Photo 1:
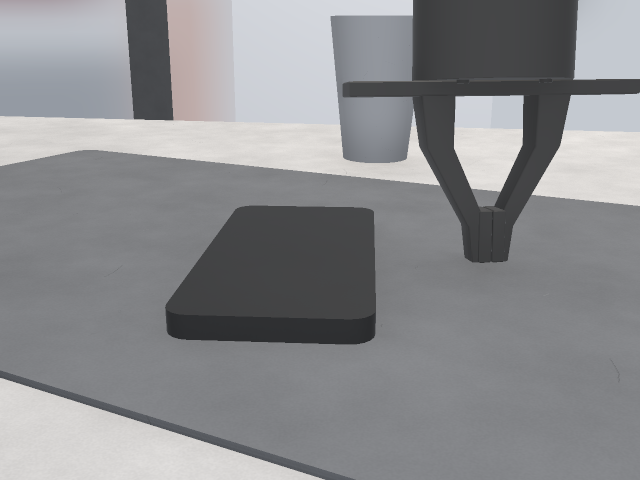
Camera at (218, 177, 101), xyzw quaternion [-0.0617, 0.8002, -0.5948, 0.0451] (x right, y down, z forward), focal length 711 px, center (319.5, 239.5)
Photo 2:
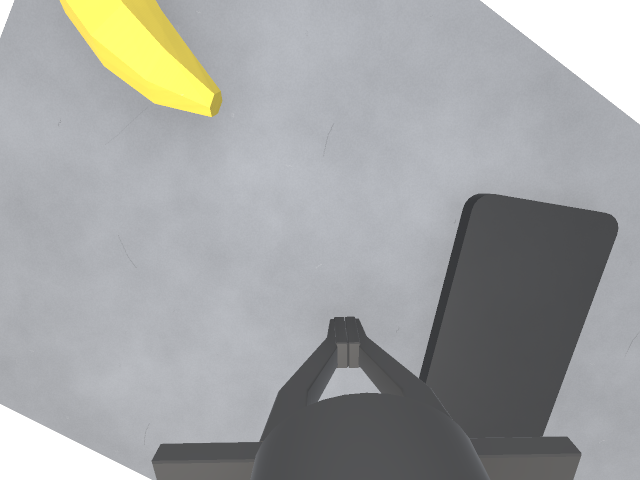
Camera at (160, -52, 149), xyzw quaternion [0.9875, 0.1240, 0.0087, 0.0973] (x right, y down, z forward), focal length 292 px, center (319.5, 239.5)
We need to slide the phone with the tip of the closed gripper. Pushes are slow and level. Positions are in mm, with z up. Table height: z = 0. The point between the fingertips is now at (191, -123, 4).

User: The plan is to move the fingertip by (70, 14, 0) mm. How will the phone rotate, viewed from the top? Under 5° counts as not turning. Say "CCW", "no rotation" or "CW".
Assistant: no rotation
